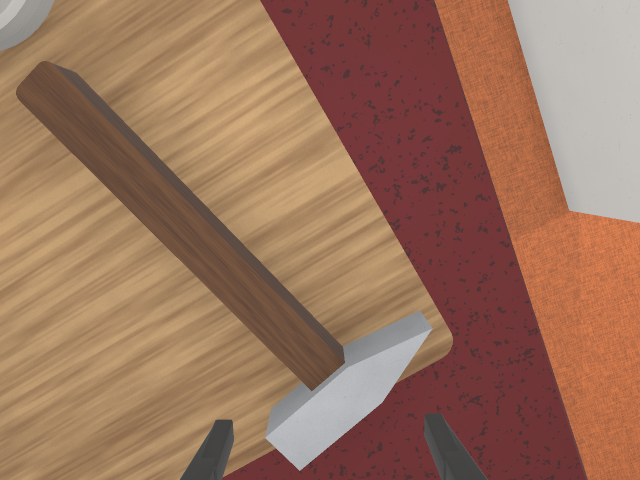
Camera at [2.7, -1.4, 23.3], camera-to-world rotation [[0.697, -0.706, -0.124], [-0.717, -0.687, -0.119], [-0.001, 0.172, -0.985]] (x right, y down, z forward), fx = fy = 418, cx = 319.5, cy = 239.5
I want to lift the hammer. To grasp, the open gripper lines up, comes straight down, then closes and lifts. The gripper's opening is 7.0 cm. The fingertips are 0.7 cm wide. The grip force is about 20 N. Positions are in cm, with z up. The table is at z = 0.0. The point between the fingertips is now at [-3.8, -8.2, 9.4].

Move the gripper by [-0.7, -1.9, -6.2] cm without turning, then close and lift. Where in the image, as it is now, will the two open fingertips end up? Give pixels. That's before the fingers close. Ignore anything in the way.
[275, 388] and [409, 384]

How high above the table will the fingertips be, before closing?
3.1 cm

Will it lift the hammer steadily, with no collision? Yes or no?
No

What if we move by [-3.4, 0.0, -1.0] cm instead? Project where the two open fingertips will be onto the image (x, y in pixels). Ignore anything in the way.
[181, 470] and [355, 465]

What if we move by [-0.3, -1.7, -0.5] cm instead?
[264, 457] and [446, 451]
